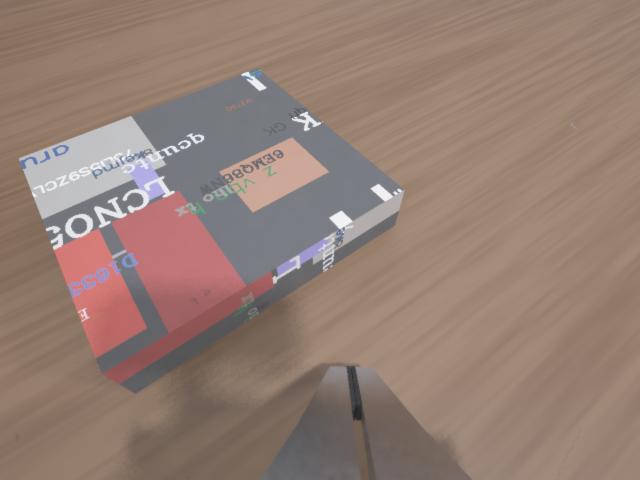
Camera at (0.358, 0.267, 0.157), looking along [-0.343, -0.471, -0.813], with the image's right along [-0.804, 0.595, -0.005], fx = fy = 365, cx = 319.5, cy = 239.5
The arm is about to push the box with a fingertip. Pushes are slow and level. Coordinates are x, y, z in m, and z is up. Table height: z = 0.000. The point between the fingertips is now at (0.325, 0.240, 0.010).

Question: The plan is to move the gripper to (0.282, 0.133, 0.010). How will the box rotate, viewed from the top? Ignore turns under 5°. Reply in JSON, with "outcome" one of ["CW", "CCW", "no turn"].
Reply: {"outcome": "CCW"}
